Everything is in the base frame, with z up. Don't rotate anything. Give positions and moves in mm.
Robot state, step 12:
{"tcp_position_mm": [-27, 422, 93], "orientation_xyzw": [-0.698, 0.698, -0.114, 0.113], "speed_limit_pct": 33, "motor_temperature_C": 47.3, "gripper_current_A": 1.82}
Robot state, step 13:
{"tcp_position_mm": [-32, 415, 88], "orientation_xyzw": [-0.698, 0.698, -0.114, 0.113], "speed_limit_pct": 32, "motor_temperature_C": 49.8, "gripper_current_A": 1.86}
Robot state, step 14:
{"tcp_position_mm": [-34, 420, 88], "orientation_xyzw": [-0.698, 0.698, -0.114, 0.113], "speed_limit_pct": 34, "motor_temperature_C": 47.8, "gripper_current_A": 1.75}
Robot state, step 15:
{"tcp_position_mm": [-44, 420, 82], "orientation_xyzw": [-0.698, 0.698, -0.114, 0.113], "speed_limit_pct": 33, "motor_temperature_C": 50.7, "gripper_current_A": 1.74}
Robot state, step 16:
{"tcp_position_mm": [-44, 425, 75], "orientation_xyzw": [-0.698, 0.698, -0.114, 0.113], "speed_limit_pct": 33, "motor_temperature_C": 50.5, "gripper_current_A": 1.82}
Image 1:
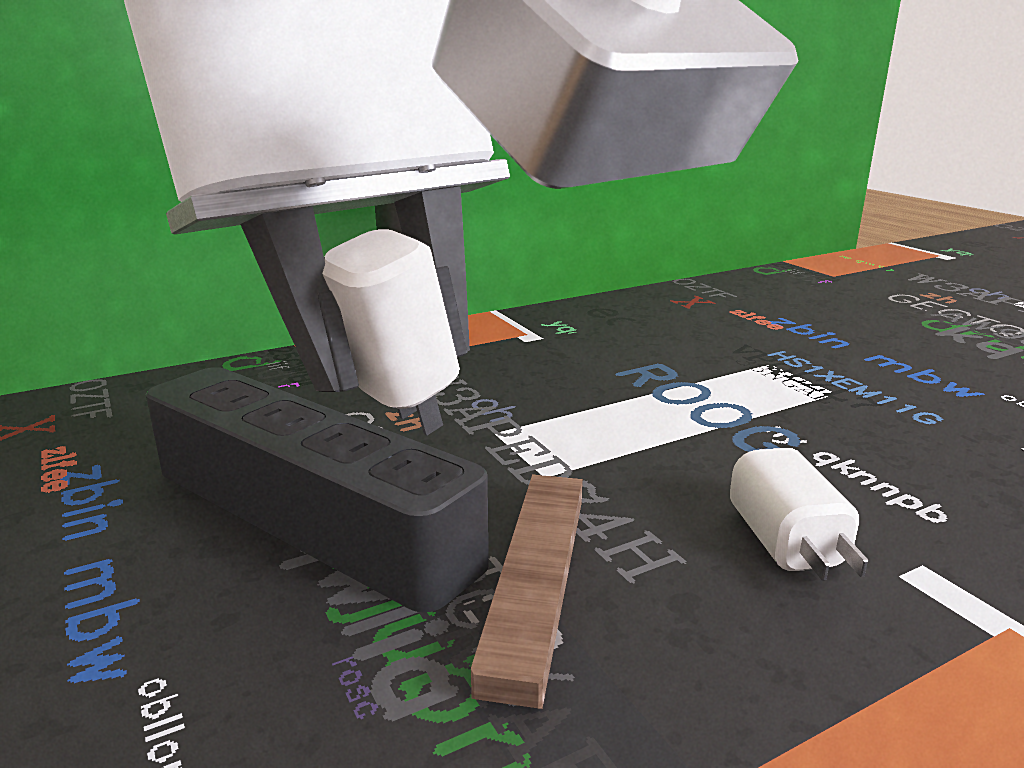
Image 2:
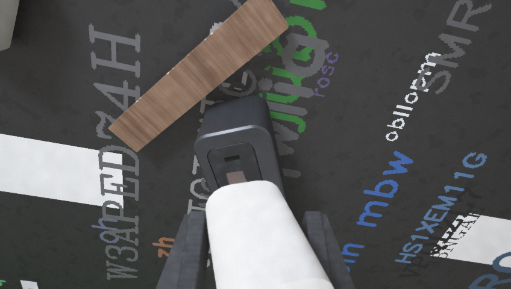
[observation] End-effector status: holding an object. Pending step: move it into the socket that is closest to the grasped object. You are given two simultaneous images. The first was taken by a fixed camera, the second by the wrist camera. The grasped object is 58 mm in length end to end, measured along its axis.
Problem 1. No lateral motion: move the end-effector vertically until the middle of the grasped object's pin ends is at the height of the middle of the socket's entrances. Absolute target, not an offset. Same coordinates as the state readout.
[-44, 425, 55]
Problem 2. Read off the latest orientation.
[-0.698, 0.698, -0.114, 0.113]
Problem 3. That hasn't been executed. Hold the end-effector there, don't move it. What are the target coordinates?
[-44, 425, 75]
